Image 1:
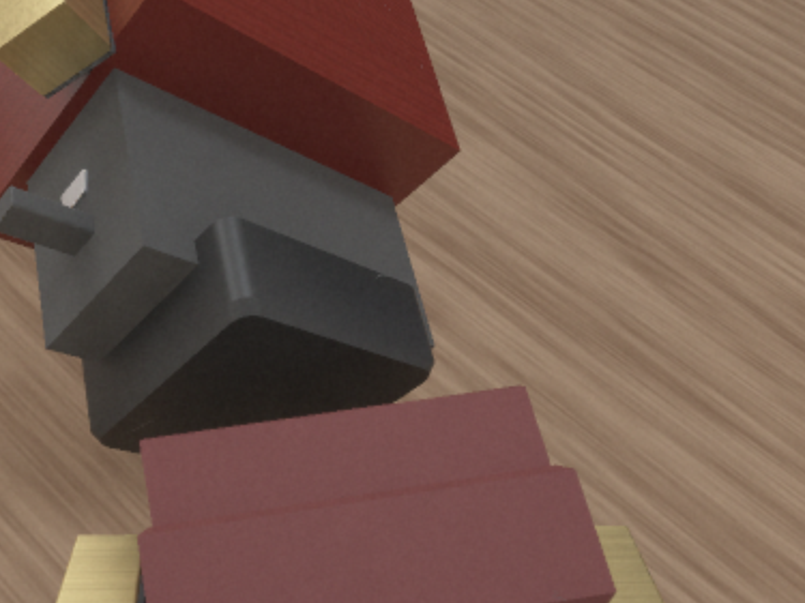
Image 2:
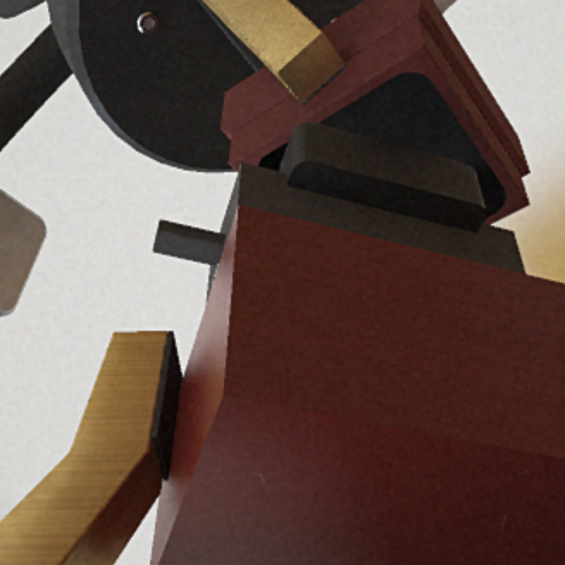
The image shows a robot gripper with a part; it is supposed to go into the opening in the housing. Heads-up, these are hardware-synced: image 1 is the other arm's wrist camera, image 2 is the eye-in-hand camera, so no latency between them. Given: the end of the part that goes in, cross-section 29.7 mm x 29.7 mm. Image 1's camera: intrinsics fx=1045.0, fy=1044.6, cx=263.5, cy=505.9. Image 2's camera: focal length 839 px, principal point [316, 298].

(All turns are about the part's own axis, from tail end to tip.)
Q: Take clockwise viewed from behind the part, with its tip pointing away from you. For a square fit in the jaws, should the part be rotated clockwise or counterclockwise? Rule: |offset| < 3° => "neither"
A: counterclockwise

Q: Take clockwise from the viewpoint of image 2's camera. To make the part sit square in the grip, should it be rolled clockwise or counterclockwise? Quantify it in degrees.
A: counterclockwise, 19°

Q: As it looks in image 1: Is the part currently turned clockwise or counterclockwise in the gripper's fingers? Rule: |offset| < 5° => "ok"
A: counterclockwise

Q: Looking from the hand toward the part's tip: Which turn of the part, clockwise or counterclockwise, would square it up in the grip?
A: counterclockwise

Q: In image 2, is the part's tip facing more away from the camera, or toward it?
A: away
